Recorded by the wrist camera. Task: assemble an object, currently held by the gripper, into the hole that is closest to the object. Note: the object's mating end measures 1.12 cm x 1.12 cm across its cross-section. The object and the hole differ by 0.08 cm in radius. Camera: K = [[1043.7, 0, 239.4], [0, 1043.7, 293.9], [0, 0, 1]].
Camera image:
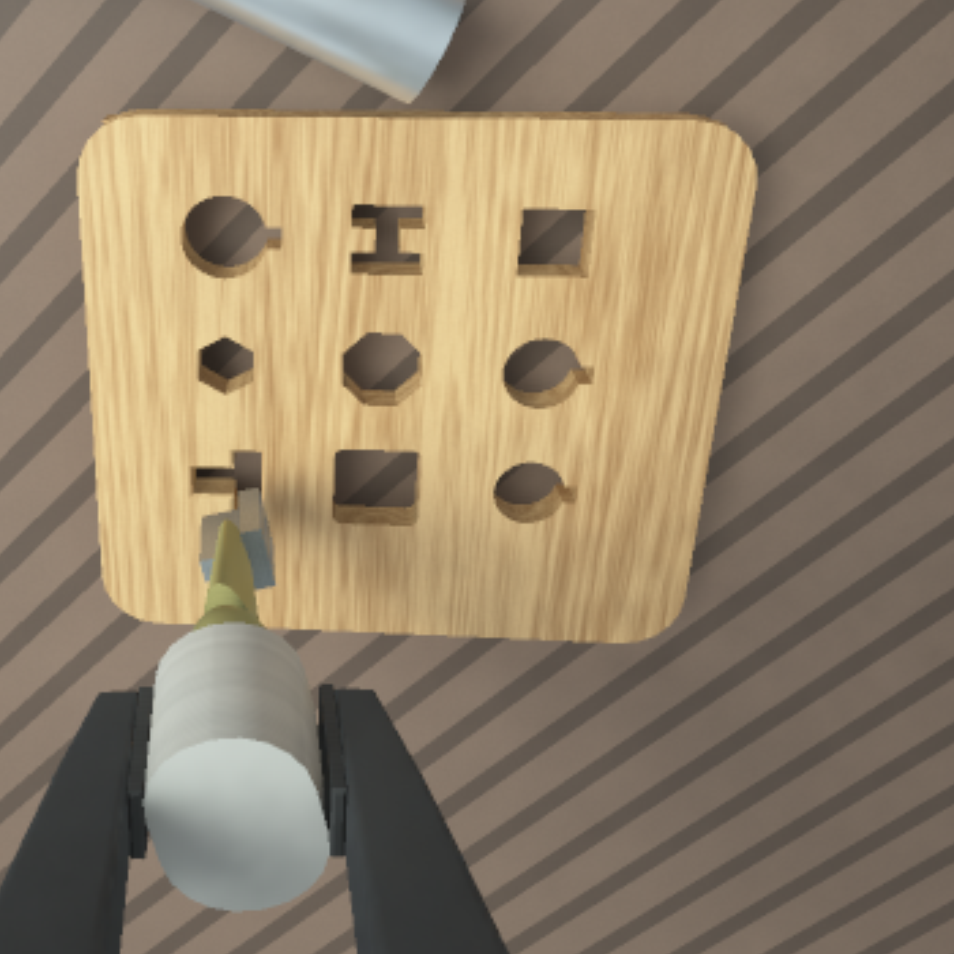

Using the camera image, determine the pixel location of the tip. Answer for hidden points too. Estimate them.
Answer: [235, 519]

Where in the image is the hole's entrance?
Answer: [226, 483]

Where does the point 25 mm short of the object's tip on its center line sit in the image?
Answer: [235, 606]

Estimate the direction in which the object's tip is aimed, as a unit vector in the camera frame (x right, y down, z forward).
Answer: [-0.01, -0.33, 0.94]

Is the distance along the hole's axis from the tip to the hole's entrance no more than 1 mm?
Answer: No

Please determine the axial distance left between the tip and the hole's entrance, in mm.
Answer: 8.7 mm

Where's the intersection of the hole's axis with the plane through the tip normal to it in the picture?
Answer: [222, 508]

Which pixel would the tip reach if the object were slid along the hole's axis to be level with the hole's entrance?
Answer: [238, 493]

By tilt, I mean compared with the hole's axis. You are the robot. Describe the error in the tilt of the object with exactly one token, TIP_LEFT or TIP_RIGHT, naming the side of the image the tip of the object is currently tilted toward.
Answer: TIP_LEFT

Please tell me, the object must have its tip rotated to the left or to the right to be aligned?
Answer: To the right.

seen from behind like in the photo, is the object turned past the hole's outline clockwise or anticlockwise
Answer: anticlockwise

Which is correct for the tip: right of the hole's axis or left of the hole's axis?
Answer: Right

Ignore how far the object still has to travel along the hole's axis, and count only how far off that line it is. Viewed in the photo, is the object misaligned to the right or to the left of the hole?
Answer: Right

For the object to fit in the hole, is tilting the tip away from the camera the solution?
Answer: No

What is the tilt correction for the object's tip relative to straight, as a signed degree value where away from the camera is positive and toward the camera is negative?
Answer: -1.8°

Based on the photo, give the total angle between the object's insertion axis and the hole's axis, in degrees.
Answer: 4.9°
